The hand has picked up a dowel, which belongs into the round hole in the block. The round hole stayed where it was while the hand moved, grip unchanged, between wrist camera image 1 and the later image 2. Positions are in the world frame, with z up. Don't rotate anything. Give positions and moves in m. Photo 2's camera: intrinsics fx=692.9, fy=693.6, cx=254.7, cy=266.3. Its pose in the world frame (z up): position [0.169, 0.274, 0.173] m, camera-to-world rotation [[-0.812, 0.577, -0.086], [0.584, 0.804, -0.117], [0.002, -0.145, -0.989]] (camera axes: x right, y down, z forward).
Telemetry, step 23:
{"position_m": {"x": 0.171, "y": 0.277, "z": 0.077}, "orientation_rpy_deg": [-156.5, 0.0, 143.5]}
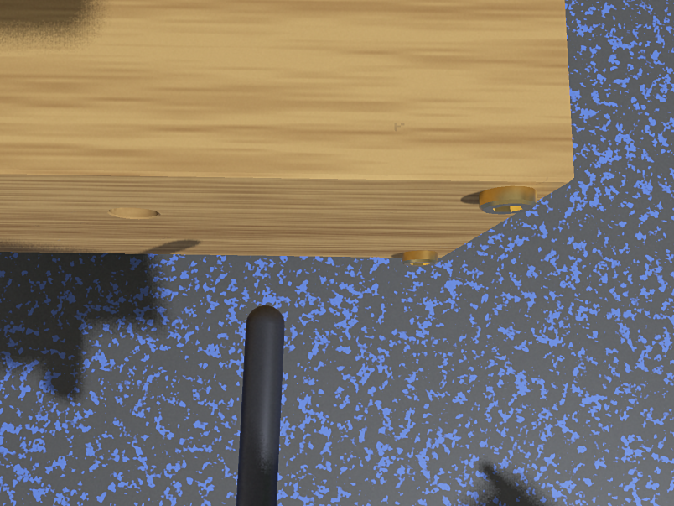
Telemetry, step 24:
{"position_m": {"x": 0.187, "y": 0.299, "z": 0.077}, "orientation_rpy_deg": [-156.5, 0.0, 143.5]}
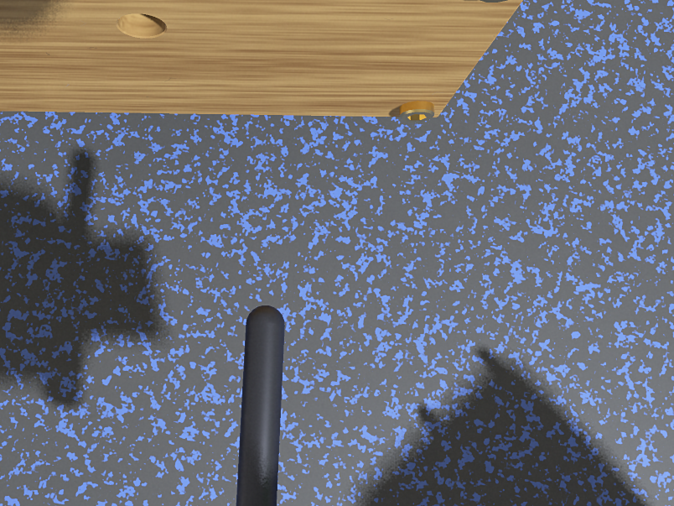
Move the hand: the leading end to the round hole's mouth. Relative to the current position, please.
{"x": -0.009, "y": -0.043, "z": -0.001}
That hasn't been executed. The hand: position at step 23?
{"x": 0.171, "y": 0.277, "z": 0.077}
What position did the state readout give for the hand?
{"x": 0.187, "y": 0.299, "z": 0.077}
